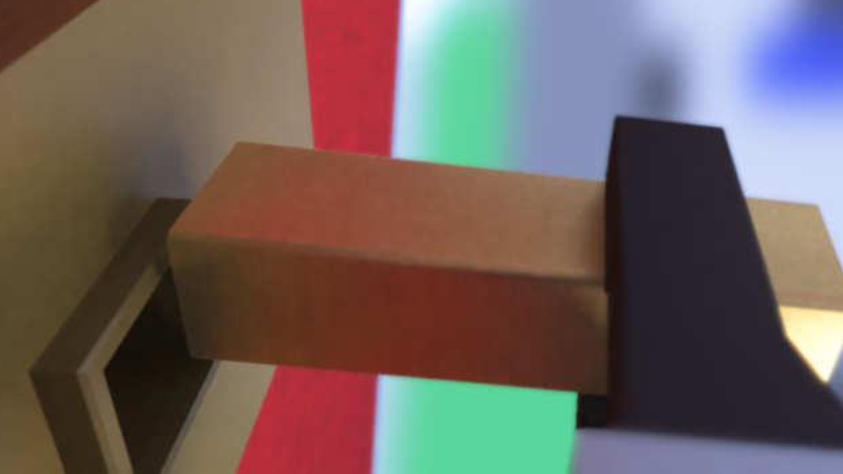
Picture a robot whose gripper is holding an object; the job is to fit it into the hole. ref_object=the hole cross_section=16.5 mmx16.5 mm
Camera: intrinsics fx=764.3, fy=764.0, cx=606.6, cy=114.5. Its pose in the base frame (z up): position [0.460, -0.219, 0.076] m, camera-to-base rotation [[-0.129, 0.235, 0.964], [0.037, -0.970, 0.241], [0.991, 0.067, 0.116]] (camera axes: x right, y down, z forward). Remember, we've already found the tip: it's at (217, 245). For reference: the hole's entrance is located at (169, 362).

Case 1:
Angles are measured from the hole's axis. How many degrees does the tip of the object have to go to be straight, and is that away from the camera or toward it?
2°, toward the camera
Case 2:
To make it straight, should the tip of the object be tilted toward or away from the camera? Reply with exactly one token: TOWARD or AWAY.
TOWARD
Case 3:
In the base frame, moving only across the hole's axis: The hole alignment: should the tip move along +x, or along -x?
-x
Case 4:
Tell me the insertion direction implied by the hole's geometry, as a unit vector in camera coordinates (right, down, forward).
[-0.99, -0.07, -0.12]
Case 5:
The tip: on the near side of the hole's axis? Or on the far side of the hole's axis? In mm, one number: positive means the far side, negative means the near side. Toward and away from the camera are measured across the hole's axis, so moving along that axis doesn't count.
1.9
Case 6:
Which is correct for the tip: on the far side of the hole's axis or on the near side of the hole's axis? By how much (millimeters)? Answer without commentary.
far side, 1.9 mm
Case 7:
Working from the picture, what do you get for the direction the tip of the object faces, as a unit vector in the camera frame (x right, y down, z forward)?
[-0.99, -0.11, -0.07]
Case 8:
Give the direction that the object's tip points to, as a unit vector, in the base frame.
[0.04, 0.06, -1.00]
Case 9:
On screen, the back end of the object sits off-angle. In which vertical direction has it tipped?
Down
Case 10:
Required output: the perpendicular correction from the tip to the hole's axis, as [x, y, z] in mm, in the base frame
[-2.0, -10.4, 0.0]
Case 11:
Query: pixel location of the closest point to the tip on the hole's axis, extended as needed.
(190, 362)
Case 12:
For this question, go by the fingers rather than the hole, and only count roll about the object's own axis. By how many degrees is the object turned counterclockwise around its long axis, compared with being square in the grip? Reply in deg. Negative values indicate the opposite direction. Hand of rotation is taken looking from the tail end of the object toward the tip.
0
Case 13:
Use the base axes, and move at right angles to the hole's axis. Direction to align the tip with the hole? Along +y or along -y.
-y
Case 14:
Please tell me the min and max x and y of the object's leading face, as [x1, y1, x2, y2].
[164, 136, 256, 363]
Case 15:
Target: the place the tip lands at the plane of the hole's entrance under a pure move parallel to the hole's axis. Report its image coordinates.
(197, 244)
